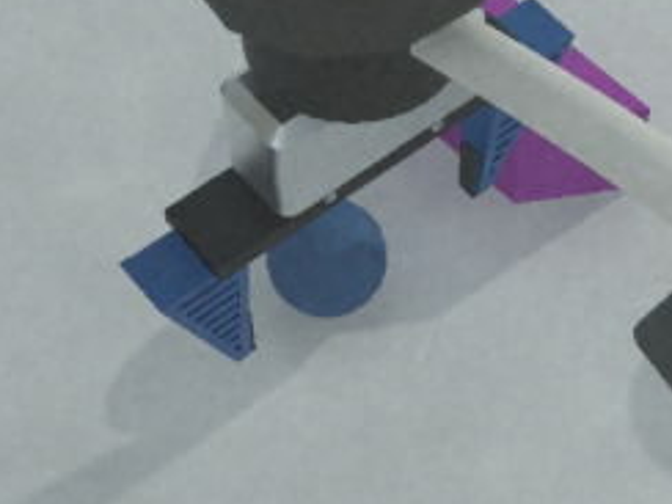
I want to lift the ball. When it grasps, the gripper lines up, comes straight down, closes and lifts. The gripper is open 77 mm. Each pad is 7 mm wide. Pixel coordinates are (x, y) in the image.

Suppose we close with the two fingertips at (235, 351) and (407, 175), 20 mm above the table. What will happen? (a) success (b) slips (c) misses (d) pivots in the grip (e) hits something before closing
a
